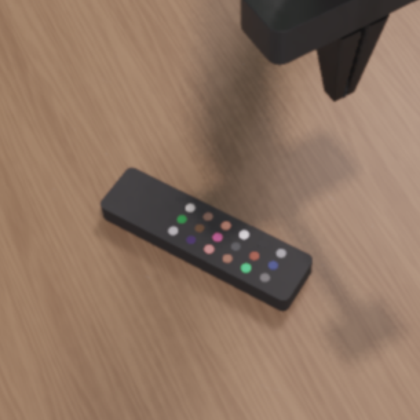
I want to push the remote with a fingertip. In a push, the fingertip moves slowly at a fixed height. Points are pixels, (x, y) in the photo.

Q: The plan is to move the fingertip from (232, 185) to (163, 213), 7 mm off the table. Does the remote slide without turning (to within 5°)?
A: No
